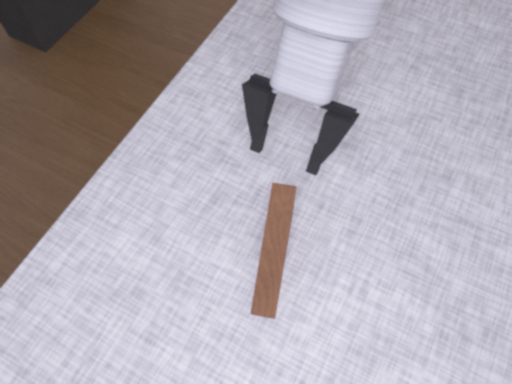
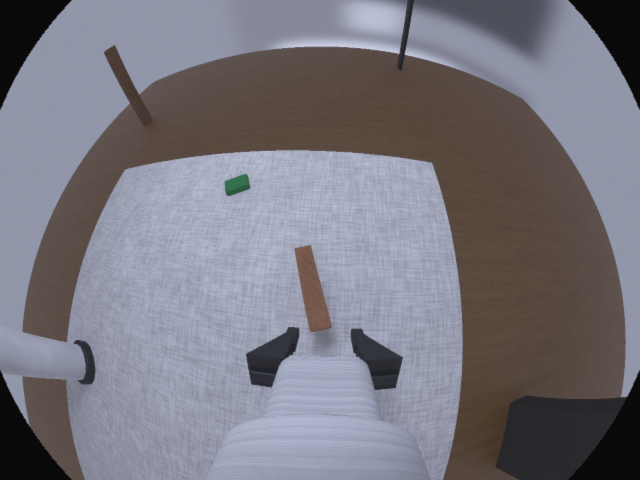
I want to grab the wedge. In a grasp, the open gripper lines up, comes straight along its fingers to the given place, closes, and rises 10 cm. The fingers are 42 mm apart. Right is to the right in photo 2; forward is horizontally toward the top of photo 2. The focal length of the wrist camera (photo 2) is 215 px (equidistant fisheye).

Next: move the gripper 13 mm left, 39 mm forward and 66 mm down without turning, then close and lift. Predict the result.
It's held firmly, and lifts cleanly.

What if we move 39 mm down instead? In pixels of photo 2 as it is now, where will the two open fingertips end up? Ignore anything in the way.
[304, 332] and [346, 333]

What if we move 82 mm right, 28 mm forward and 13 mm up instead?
[399, 293] and [442, 291]

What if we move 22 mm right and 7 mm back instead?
[326, 340] and [376, 340]

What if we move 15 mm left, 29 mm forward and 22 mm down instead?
[286, 301] and [330, 303]
